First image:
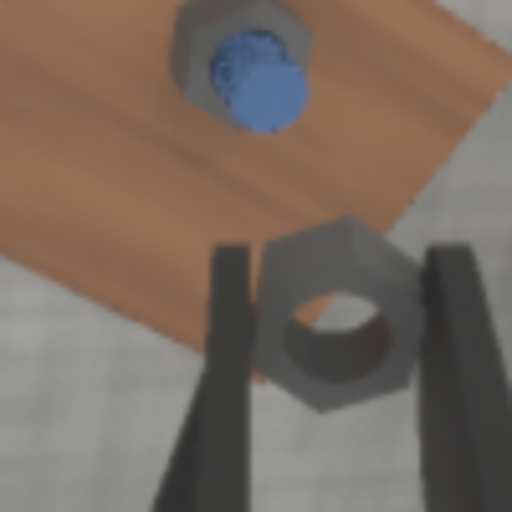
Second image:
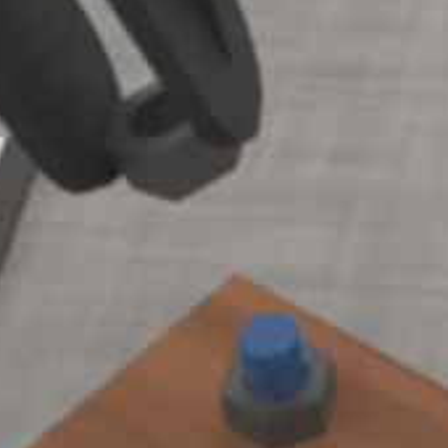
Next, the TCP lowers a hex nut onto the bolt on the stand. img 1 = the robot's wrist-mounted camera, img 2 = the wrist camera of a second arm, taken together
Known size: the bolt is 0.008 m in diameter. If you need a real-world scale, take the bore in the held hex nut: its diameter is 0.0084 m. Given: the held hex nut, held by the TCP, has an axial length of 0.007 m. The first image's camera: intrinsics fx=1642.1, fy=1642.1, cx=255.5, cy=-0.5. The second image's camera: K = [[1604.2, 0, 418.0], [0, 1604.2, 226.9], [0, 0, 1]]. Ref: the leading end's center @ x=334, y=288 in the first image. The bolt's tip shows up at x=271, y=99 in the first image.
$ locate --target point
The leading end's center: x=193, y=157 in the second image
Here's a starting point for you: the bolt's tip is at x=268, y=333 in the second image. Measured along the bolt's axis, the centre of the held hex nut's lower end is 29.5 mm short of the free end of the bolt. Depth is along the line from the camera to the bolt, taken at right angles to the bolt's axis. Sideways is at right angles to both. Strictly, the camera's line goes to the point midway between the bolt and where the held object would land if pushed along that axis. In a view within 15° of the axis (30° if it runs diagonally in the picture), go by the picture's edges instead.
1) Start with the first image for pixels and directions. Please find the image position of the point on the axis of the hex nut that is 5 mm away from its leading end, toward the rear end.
x=336, y=325

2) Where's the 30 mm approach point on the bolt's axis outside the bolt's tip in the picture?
x=385, y=266

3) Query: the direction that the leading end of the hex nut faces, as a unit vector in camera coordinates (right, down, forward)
[0.00, -0.42, 0.91]

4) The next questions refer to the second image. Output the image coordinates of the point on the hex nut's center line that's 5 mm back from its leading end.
x=171, y=123

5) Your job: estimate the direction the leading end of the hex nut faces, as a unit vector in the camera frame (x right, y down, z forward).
[0.36, 0.68, 0.63]

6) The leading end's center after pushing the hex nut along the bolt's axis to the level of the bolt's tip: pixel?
x=232, y=344

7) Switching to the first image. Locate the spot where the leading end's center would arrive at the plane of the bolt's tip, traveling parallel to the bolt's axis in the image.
x=230, y=120

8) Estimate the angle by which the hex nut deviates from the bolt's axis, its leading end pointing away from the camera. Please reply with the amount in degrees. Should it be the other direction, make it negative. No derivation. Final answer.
9

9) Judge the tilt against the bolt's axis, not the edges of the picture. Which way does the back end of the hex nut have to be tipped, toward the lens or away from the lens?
Away from the lens

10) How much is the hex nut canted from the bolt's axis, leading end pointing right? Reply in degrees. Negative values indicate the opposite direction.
15
